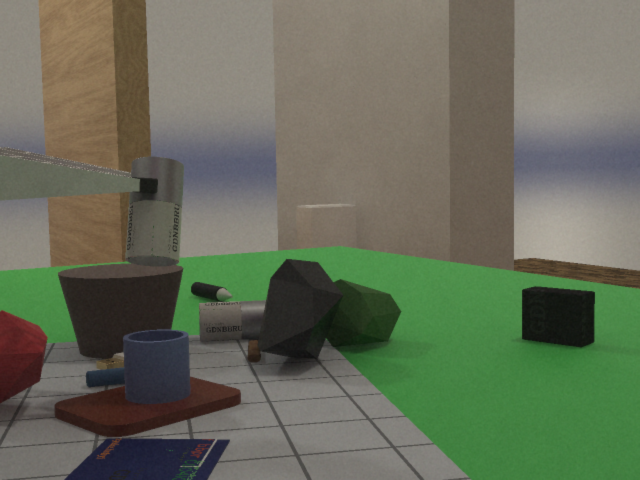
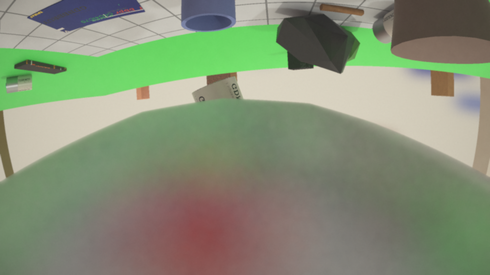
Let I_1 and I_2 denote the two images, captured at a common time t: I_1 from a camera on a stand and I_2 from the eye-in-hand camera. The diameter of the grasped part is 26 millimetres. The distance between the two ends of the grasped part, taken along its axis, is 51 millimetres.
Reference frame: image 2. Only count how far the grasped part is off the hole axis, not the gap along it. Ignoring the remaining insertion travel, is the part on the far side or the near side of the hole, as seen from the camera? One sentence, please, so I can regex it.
It is on the near side.
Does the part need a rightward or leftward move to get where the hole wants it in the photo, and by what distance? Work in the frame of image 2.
Leftward, 1.3 mm
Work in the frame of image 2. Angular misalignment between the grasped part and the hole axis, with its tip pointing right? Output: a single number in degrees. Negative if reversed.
-18
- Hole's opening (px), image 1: (156, 335)
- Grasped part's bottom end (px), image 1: (152, 261)
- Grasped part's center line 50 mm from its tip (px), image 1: (158, 164)
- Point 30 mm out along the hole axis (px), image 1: (153, 275)
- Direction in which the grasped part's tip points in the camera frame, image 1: [-0.01, 0.97, -0.23]
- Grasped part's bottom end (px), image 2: (213, 84)
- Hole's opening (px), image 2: (208, 23)
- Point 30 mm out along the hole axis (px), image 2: (210, 73)
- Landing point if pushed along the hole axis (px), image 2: (210, 23)
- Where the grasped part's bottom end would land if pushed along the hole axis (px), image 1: (155, 335)
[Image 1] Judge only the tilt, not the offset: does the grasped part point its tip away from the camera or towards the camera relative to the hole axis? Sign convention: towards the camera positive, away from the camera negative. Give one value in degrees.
+17
